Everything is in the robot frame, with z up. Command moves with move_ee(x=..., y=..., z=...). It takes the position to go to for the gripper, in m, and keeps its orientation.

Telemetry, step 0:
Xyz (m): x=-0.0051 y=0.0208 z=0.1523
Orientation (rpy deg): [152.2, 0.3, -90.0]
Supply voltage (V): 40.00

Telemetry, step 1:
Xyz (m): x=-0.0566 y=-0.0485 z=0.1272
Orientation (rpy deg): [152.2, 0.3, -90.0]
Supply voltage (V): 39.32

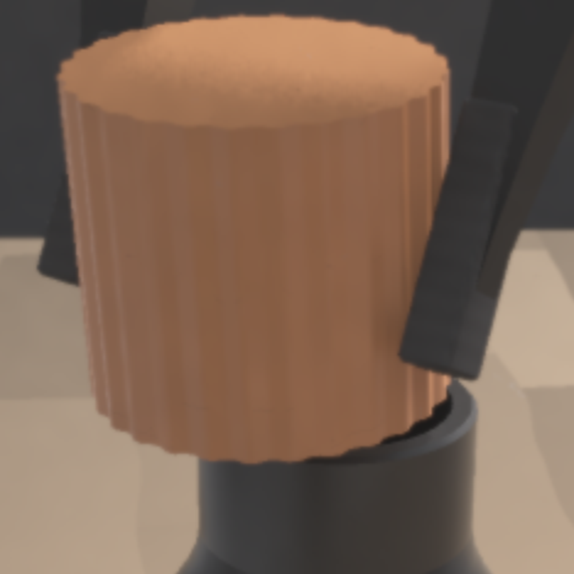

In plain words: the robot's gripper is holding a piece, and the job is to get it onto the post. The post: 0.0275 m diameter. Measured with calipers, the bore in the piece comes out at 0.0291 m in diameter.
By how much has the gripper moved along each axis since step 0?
x=-0.0515 y=-0.0693 z=-0.0251

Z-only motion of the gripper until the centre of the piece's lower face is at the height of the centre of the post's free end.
move_ee(x=-0.0566, y=-0.0485, z=0.1240)

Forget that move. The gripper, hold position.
move_ee(x=-0.0566, y=-0.0485, z=0.1272)
